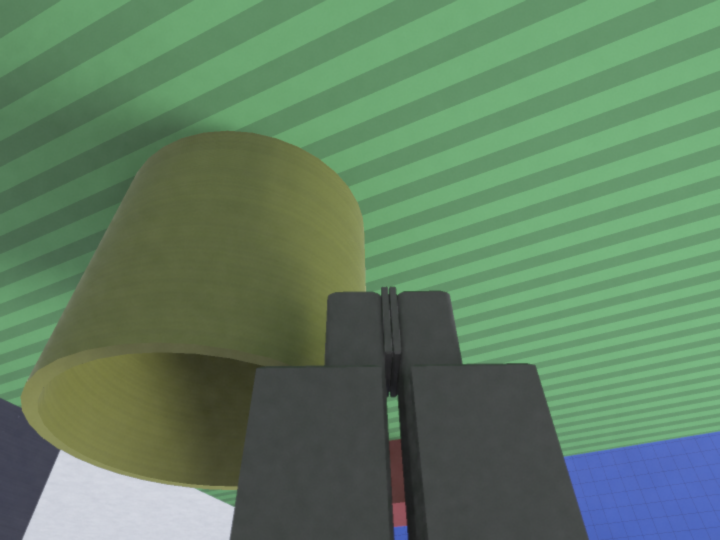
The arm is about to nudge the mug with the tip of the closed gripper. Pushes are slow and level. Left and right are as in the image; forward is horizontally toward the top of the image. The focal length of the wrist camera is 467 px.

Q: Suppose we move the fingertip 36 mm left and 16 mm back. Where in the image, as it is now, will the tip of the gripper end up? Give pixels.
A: (237, 353)

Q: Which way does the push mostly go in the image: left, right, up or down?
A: left

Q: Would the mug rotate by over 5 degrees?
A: Yes.
